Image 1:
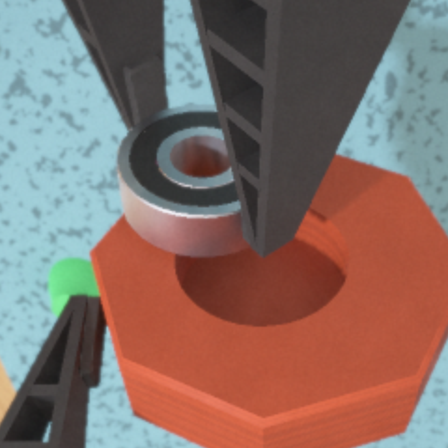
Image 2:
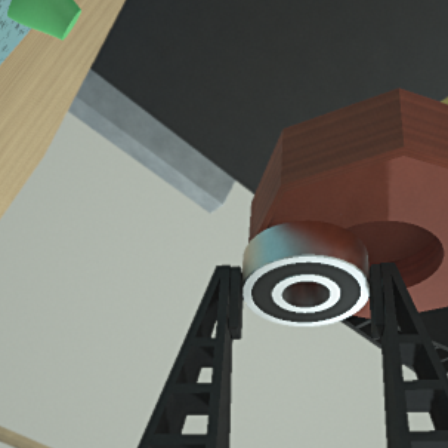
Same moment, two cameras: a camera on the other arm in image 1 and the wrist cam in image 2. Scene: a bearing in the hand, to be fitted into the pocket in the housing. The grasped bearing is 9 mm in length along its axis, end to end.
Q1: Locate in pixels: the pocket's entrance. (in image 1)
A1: (261, 257)
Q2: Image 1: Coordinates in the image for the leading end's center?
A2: (203, 197)
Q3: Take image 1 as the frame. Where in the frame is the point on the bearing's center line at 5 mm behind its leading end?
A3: (203, 175)
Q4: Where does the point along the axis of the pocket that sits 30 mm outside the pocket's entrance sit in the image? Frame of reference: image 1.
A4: (259, 99)
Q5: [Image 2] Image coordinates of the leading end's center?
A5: (305, 261)
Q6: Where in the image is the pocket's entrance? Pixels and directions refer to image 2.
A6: (379, 260)
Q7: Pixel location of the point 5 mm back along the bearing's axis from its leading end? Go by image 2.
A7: (305, 279)
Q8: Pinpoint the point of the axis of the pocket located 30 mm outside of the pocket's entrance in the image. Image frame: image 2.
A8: (386, 381)
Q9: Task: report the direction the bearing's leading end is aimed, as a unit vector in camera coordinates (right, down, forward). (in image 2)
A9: [-0.02, -0.87, 0.49]
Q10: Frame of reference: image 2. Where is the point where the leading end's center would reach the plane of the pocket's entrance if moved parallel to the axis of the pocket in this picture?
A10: (305, 258)
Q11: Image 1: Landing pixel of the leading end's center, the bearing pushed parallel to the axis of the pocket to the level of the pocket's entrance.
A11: (204, 201)
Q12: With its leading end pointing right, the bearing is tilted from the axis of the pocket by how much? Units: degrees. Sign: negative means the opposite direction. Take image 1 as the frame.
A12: -3
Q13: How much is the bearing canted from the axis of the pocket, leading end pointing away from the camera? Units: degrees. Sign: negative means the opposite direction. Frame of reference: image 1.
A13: 0
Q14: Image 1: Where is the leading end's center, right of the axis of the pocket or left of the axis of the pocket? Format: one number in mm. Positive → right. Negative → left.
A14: -9.3
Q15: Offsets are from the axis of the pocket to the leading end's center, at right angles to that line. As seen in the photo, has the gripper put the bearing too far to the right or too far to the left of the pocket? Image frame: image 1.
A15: It has put it too far to the left.
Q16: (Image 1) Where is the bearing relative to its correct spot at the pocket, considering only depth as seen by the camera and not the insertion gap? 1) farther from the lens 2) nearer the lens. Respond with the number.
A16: 1
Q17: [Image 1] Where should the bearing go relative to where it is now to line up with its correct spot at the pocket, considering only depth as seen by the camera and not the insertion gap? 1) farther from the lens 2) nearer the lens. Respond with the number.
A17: 2
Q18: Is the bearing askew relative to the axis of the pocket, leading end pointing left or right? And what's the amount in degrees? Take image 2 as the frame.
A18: 2° left
